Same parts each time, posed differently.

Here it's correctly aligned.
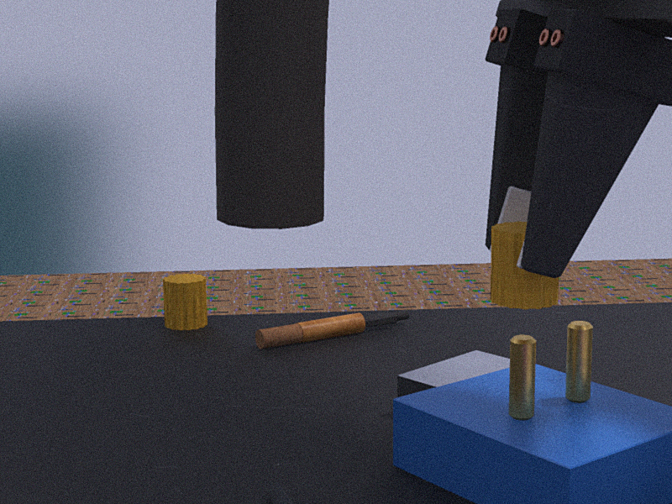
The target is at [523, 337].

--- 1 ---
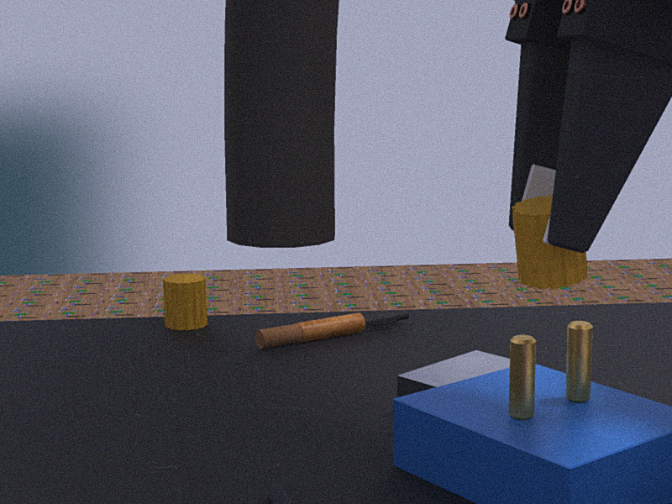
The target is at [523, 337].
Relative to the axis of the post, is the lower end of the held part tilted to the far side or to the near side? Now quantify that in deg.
7.0 degrees to the far side
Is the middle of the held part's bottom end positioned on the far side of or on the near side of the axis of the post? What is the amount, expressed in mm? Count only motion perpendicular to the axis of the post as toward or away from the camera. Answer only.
2.6 mm to the near side

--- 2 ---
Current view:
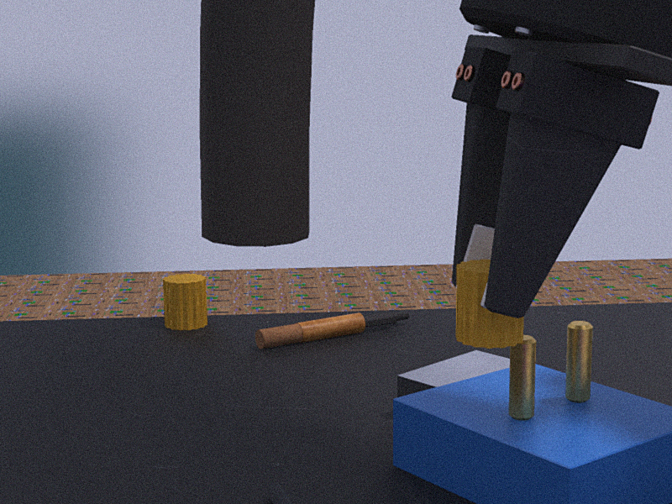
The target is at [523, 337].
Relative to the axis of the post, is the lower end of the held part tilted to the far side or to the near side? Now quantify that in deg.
0.0 degrees
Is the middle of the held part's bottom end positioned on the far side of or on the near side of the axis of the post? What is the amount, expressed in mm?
3.4 mm to the near side

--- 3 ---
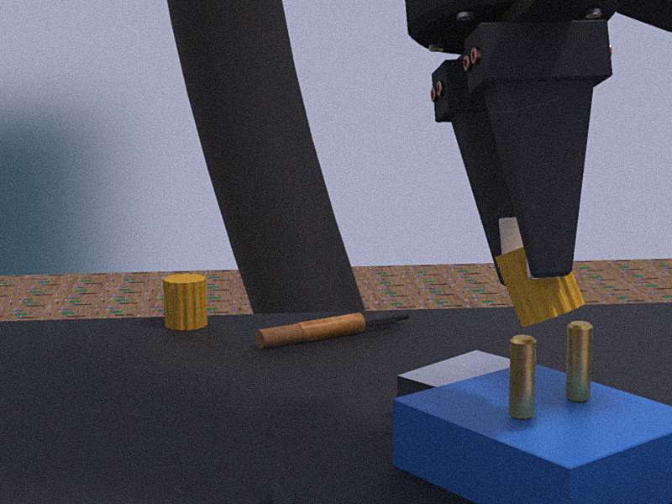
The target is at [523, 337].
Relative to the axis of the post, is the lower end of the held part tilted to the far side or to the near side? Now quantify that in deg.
10.4 degrees to the near side
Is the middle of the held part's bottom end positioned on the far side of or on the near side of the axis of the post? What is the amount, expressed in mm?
2.2 mm to the far side

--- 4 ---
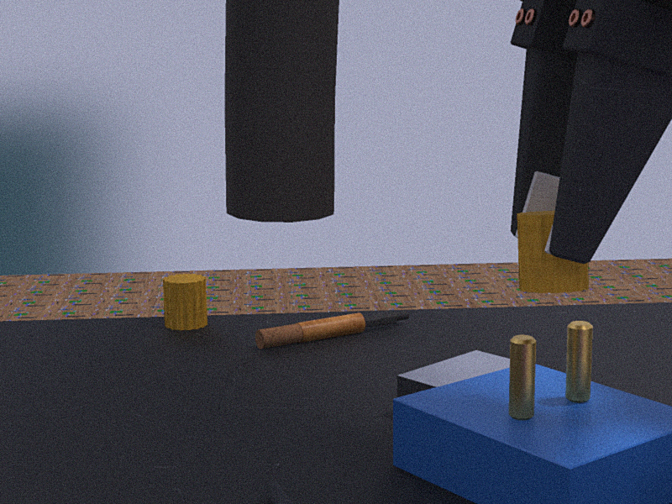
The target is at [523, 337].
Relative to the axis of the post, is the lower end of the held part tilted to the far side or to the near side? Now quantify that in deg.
6.3 degrees to the near side
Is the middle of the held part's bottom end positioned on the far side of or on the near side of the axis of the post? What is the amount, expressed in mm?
5.6 mm to the near side

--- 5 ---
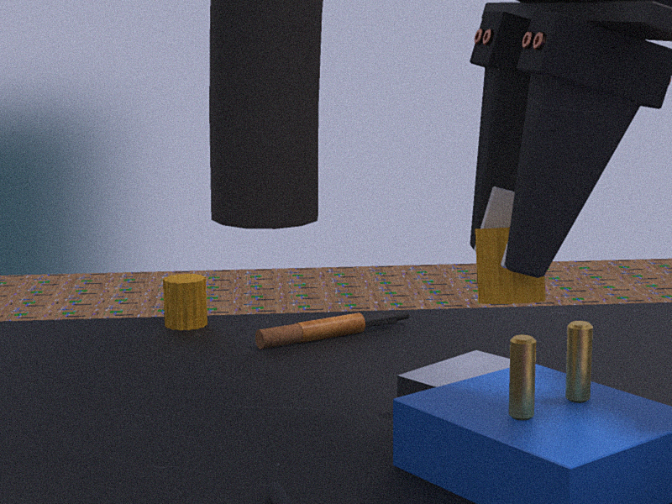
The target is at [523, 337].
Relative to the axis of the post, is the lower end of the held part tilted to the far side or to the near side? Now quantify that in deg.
10.8 degrees to the near side
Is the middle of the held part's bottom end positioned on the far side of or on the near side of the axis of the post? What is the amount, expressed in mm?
0.6 mm to the far side
